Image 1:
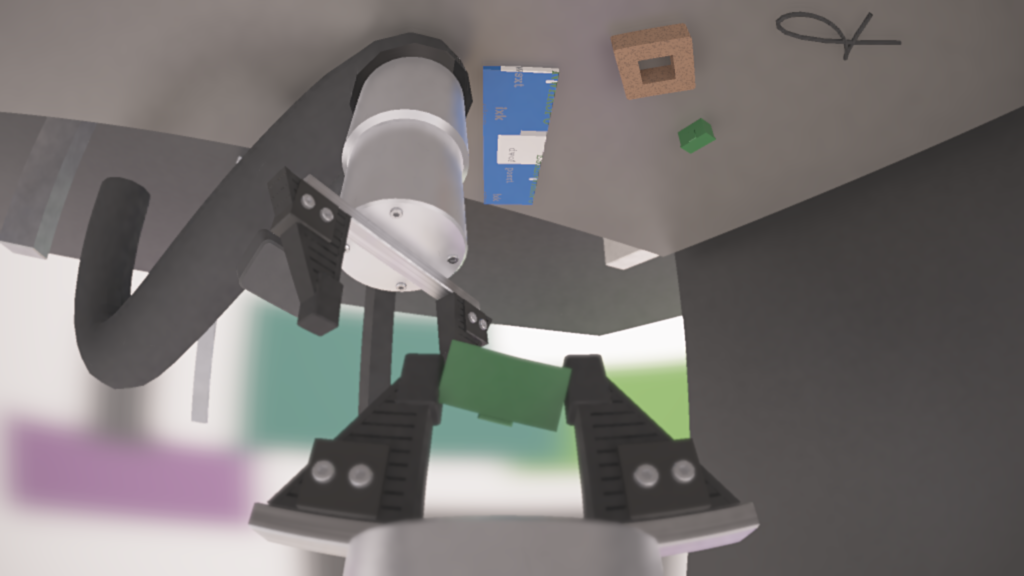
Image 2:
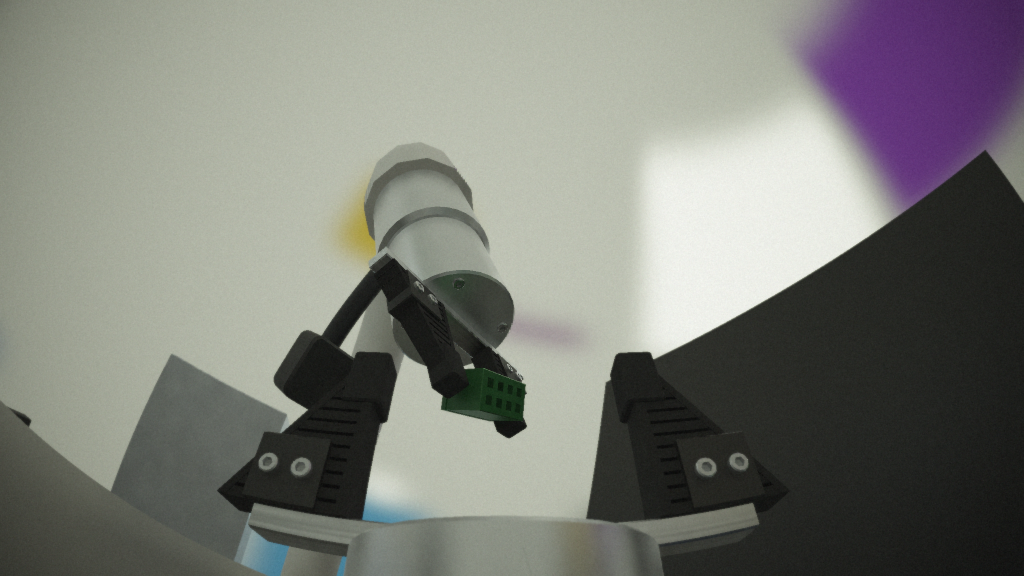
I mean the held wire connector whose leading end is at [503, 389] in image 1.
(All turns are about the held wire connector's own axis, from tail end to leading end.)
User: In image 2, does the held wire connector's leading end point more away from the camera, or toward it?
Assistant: toward
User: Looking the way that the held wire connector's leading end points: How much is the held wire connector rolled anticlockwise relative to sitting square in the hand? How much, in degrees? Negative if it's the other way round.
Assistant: -14.1
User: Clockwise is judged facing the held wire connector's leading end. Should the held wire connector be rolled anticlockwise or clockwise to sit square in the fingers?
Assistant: clockwise
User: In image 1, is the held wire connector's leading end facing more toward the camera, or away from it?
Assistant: away
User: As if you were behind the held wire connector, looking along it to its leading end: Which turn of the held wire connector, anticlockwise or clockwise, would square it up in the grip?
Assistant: anticlockwise
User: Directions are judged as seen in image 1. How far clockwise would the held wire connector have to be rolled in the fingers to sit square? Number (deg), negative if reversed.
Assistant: -14.1
